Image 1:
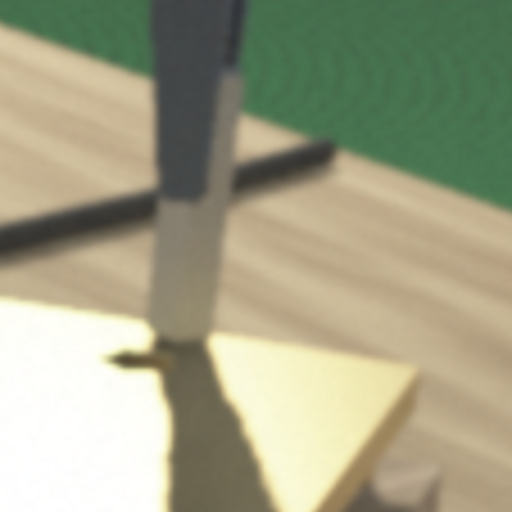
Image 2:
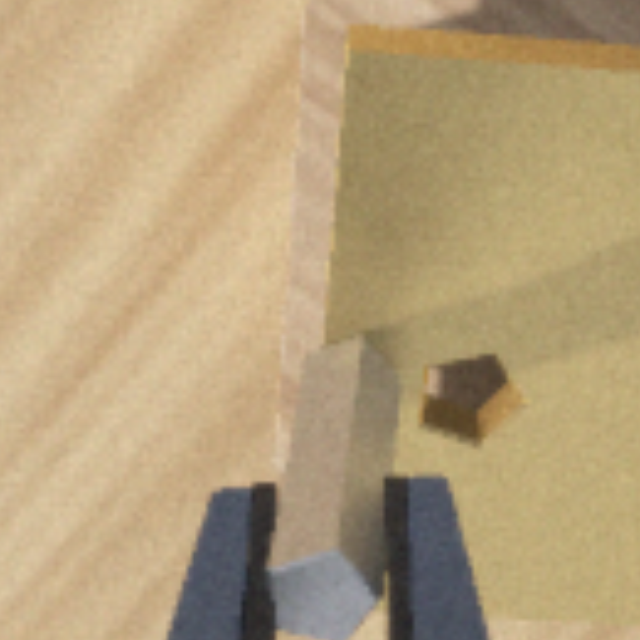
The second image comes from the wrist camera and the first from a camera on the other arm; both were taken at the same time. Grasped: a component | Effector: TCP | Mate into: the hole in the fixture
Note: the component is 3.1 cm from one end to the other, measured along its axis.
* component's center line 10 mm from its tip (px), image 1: [189, 250]
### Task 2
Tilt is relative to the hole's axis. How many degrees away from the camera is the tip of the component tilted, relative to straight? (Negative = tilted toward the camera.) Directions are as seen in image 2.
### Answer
3°
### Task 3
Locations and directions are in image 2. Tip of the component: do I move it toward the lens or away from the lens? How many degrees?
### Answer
Toward the lens, 3°
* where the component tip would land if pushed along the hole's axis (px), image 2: [349, 375]
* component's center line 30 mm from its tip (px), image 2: [321, 592]
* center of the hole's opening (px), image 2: [469, 400]
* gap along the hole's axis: 0.4 mm
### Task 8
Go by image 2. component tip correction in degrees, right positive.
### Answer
-3
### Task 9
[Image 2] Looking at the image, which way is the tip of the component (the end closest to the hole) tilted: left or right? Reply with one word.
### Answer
right
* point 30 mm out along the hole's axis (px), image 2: [489, 632]
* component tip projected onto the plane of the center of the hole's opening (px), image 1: [179, 336]
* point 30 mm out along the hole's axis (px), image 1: [152, 101]
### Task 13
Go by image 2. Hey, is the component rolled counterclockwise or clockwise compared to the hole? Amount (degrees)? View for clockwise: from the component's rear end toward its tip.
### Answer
counterclockwise, 8 deg
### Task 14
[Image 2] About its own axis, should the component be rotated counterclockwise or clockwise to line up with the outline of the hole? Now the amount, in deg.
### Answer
clockwise, 8 deg
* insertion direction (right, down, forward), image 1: [-0.09, 0.94, 0.33]
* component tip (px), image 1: [179, 333]
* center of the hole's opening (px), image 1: [138, 360]
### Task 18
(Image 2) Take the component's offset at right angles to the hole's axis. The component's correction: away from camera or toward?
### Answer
Away from the camera.
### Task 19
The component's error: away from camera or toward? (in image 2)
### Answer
Toward the camera.
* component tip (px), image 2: [349, 378]
